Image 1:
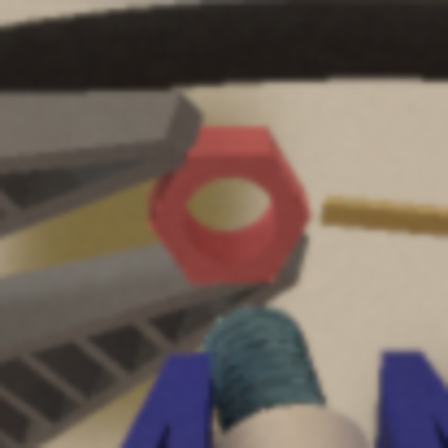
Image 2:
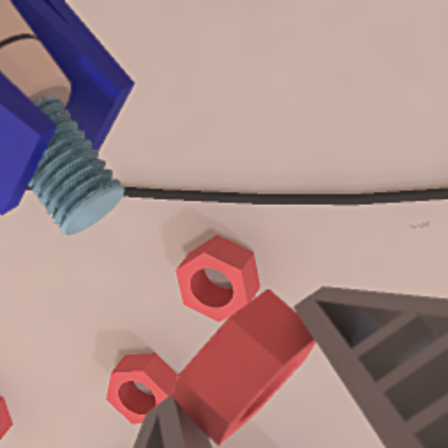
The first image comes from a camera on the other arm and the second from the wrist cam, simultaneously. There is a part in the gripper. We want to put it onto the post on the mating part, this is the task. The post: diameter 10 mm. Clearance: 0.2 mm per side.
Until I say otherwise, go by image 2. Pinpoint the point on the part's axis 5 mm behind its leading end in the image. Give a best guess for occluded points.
(247, 372)
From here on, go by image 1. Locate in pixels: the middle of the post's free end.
(252, 343)
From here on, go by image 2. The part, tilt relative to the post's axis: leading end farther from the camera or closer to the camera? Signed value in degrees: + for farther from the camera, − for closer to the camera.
1
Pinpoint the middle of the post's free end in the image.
(94, 212)
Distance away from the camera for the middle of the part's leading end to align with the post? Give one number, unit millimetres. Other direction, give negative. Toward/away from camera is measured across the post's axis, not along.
0.1
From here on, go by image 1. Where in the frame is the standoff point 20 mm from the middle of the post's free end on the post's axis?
(219, 222)
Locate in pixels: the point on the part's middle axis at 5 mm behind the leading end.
(228, 203)
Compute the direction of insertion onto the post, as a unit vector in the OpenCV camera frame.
[0.20, 0.67, -0.71]
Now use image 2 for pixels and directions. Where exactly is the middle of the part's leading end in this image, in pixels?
(217, 345)
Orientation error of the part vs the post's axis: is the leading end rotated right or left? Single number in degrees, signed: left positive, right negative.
12
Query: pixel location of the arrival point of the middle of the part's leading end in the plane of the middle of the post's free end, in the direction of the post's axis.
(111, 199)
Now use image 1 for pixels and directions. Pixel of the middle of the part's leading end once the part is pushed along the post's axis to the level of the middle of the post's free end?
(269, 357)
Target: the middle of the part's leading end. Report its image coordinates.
(230, 221)
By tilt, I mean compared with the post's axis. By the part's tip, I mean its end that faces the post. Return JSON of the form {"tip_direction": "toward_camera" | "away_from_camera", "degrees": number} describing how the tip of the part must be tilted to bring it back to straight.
{"tip_direction": "away_from_camera", "degrees": 11}
